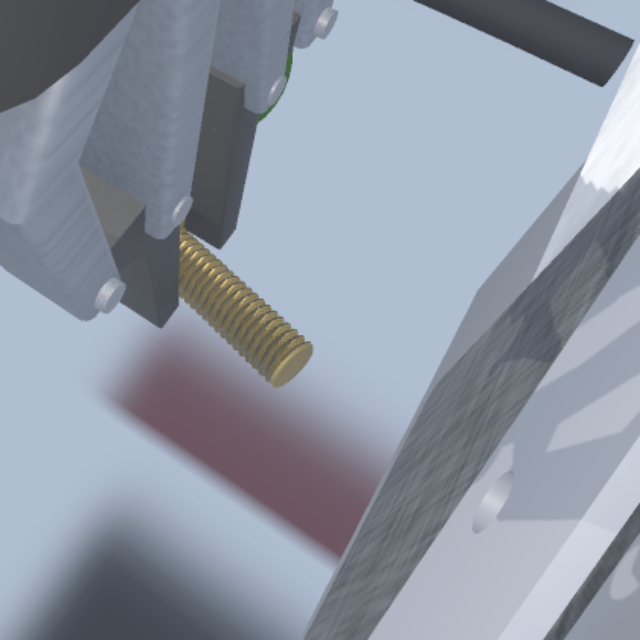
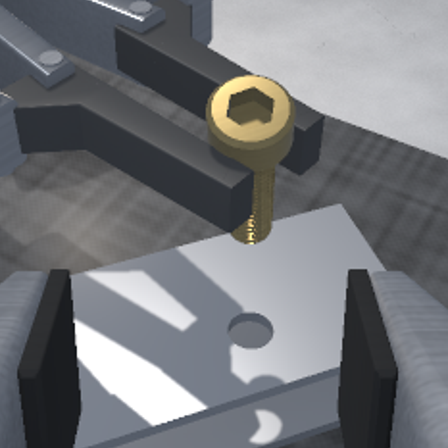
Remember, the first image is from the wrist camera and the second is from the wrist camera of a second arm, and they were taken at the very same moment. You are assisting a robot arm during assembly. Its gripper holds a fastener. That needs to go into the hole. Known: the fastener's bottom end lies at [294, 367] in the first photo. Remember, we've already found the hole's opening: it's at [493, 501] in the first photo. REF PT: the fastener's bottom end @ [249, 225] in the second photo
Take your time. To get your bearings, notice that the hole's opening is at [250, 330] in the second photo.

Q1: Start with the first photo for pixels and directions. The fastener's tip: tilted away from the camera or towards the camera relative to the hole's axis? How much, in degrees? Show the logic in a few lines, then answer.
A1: If it were straight, the fastener would be seen about 92° from end-on
It's seen about 106° from end-on
Its tail end leans 106 - 92 = 14° away from the camera, so its tip points towards the camera
=> Towards, 14°

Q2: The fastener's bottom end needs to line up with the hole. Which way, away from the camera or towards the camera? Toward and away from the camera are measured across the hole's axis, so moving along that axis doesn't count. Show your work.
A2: The first photo: tip at [294, 367], hole at [493, 501]
The second photo: tip at [249, 225], hole at [250, 330]
Let g be the gap along the axis, d the offset away from the first photo's camera, and s the offset downward in the first photo
s ≈ -1.1 mm
In the first photo it looks 35.2 mm out along the axis: 0.97 g + 0.25 d = 35.2
In the second photo it looks 22.7 mm out along the axis: 0.6 g - 0.66 d + 0.45 s = 22.7
Solving: g = 36.7 mm, d = -1.7 mm
=> Away

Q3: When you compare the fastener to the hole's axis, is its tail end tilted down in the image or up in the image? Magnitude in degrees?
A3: Up, 11°
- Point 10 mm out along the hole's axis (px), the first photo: [435, 464]
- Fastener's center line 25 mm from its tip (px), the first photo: [195, 274]
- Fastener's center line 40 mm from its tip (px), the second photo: [250, 125]
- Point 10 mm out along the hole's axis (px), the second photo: [252, 305]
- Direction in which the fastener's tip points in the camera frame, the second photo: [0.03, 0.46, 0.89]
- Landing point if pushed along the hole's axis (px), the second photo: [243, 327]
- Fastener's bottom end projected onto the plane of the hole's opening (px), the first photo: [499, 497]
